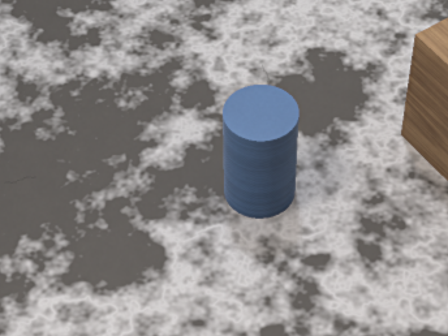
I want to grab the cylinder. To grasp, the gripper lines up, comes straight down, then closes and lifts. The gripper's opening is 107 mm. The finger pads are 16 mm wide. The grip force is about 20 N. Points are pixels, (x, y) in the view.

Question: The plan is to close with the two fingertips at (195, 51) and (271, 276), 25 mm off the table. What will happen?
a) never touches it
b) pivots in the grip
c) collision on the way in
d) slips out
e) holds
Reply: e
